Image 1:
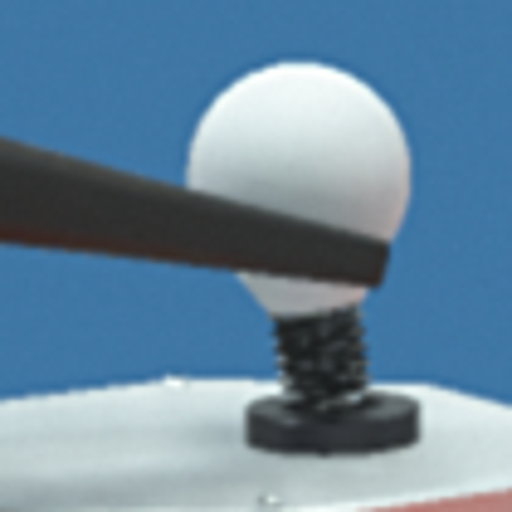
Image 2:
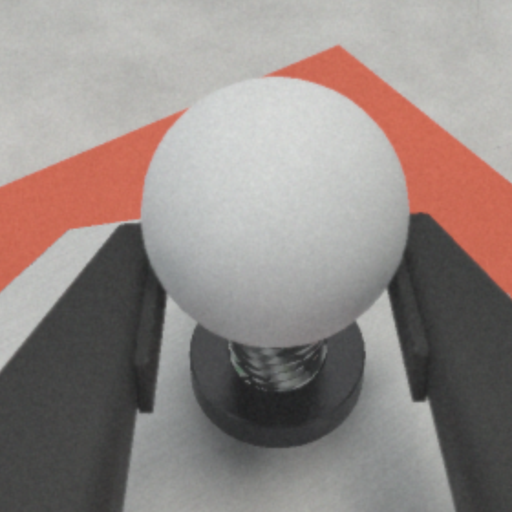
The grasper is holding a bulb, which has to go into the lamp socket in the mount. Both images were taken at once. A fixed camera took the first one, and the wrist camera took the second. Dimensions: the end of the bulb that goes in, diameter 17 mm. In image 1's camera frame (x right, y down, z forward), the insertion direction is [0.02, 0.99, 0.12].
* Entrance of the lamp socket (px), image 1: (333, 404)
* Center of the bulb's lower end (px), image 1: (326, 399)
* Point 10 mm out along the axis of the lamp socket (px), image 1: (331, 346)
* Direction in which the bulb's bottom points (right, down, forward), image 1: [0.12, 0.98, 0.13]
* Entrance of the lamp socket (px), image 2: (277, 347)
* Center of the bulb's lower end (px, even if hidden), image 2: (277, 350)
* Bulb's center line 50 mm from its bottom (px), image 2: (274, 159)
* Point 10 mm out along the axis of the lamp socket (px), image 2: (278, 311)
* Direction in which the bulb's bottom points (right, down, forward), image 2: [0.01, 0.71, 0.70]
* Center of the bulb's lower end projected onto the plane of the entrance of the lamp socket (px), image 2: (277, 353)
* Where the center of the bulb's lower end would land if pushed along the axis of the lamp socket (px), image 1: (326, 404)

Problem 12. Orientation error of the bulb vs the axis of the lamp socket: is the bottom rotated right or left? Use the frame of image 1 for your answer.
Right

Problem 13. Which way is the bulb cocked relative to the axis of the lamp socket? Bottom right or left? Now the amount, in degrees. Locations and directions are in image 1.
Right, 6°

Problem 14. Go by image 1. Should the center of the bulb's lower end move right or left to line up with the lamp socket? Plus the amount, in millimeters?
Right, 1 mm

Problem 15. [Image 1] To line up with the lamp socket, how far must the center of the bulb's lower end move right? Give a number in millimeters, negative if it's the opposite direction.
+1

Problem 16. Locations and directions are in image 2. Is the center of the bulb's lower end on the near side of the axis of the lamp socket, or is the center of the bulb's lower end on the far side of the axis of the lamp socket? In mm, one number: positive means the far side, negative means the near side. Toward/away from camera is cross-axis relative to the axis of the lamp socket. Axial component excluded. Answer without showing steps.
-1
